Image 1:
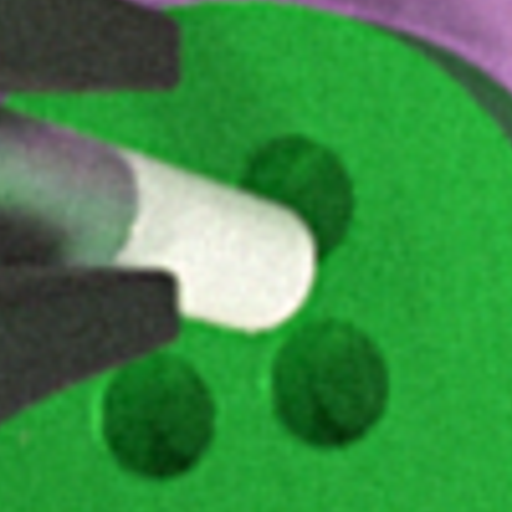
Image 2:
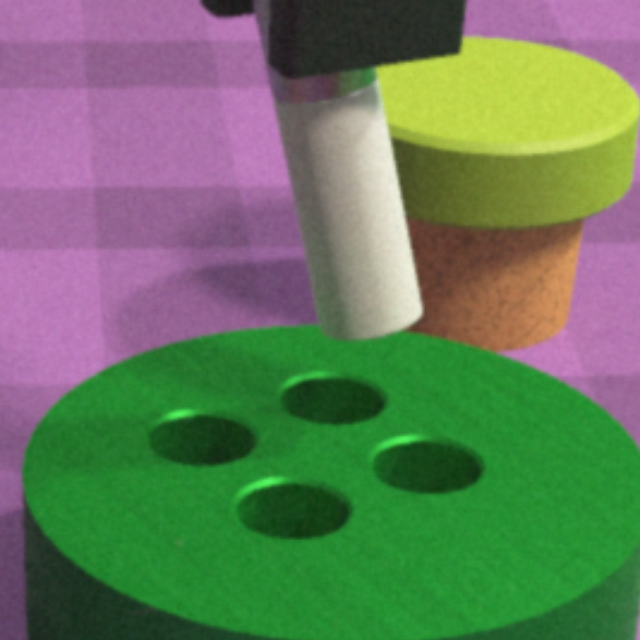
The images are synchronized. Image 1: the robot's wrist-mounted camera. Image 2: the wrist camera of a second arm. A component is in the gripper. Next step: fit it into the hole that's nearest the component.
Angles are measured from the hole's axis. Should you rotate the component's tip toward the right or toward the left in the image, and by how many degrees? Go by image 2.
Toward the left, 14°
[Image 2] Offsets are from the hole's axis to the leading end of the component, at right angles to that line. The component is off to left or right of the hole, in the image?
Right
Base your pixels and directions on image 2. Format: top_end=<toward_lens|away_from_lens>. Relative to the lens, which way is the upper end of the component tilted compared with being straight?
top_end=away_from_lens
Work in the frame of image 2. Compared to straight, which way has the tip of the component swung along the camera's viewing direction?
Toward the camera
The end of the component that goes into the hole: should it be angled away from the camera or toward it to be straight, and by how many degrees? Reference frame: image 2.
Away from the camera, 7°
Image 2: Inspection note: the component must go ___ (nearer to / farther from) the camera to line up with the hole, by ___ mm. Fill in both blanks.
Farther from, 4.1 mm
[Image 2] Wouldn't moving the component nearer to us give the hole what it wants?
No
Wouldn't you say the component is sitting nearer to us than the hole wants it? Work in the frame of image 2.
Yes
